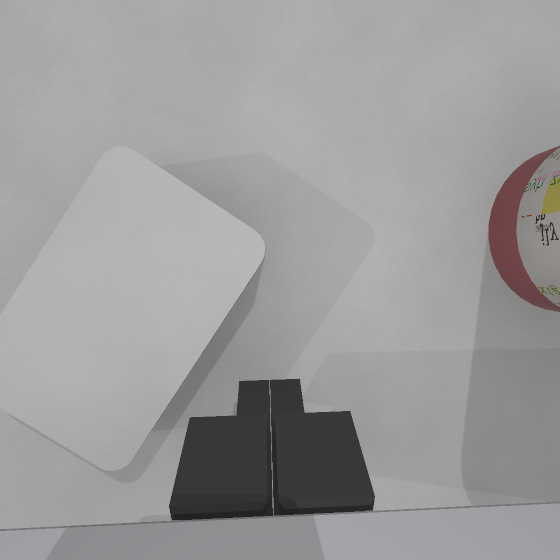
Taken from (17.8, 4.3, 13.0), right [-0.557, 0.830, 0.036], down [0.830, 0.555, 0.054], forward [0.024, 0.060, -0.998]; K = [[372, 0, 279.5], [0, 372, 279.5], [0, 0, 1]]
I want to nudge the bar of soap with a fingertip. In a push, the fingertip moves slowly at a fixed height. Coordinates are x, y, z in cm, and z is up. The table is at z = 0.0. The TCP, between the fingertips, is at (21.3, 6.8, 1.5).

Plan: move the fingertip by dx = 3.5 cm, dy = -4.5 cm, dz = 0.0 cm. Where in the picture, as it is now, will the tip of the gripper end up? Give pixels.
(88, 412)

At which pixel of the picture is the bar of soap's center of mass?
(131, 306)

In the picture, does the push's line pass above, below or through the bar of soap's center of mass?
Below it

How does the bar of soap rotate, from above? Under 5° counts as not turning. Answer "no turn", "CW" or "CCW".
CW
